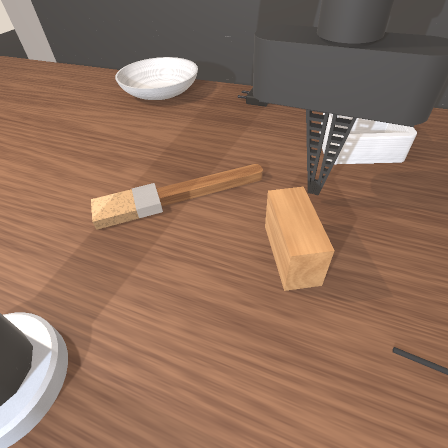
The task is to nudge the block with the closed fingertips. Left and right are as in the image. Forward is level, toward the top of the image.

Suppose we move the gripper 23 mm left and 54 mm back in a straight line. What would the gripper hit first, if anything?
The block
